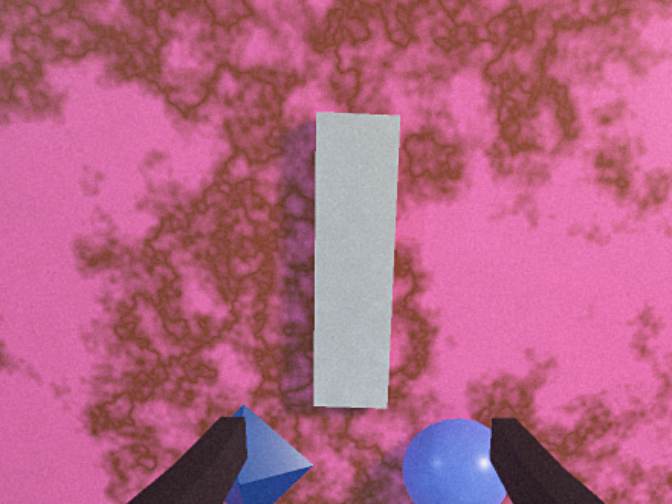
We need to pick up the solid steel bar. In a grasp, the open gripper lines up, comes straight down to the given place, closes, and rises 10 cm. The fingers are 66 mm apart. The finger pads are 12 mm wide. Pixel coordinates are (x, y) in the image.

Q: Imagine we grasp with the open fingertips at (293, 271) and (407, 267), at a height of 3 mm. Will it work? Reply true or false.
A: true
